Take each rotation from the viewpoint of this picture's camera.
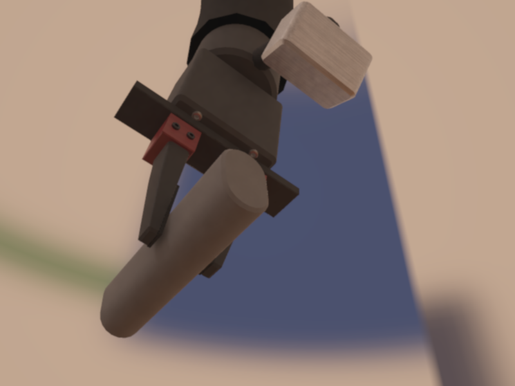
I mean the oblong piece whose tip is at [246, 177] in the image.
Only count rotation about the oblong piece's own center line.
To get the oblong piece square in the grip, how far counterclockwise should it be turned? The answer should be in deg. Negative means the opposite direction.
-12
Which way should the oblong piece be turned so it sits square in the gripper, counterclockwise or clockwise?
Clockwise
